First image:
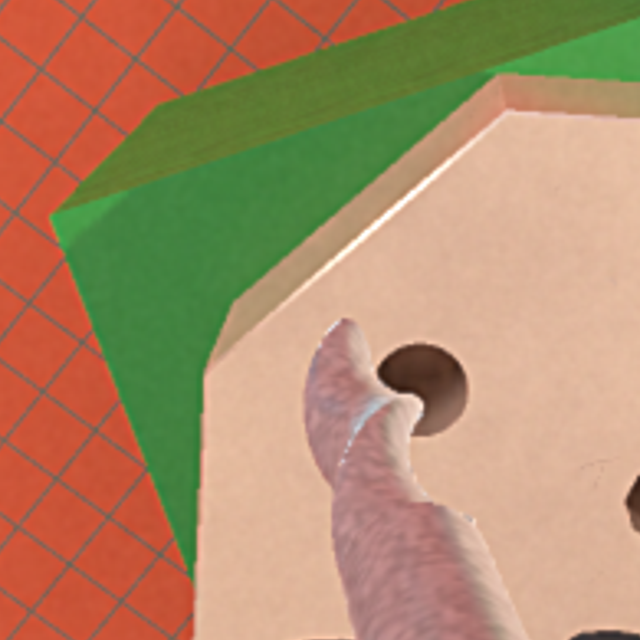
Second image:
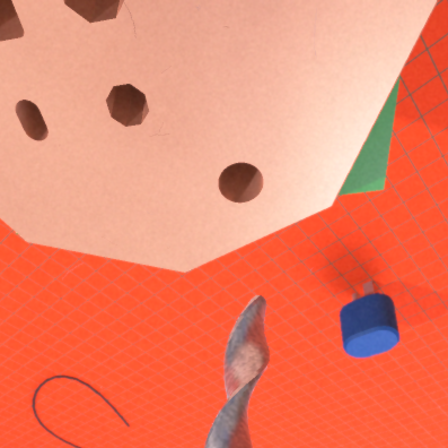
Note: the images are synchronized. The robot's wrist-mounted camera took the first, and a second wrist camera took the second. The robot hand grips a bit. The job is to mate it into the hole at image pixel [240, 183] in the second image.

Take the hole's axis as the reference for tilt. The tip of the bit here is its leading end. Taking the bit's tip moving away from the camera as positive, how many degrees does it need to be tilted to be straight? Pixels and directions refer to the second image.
-2°

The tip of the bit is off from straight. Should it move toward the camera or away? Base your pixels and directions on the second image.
toward

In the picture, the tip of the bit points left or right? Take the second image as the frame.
right

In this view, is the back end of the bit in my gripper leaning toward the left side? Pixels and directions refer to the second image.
Yes

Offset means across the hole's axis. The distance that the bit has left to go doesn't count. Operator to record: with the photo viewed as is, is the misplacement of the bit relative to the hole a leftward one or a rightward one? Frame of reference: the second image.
Rightward

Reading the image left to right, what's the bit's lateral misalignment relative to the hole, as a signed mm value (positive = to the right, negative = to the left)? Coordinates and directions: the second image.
+3.9 mm

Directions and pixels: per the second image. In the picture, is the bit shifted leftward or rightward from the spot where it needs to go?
It's shifted rightward.

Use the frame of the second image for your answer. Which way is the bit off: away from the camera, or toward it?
away

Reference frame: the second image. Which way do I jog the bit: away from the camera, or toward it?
toward
